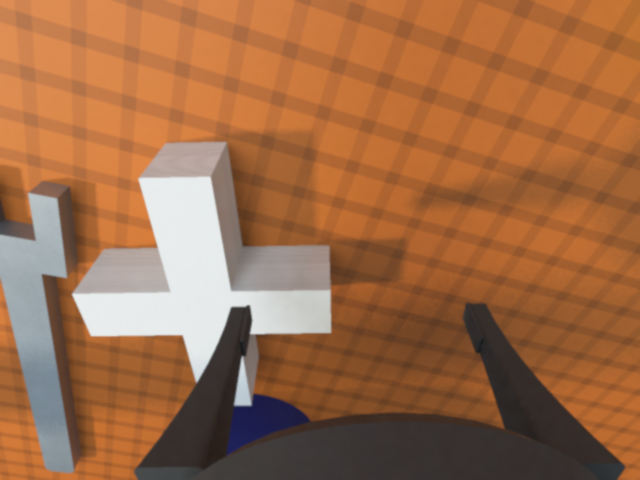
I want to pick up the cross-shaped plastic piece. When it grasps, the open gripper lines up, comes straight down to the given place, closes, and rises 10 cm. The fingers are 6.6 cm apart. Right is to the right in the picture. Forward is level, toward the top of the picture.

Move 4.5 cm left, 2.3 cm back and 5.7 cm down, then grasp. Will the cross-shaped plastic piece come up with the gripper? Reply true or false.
false

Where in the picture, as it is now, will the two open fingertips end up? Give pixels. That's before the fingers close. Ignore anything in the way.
[173, 261] and [319, 259]

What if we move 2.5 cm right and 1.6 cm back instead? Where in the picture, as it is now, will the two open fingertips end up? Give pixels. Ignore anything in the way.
[330, 348] and [529, 346]

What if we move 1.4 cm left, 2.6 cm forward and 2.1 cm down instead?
[209, 205] and [417, 202]

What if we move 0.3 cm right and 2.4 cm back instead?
[267, 363] and [461, 361]

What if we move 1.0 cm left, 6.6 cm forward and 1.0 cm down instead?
[191, 86] and [462, 81]

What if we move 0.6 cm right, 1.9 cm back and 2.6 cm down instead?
[281, 302] and [452, 299]

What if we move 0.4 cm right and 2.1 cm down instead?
[270, 270] and [458, 268]
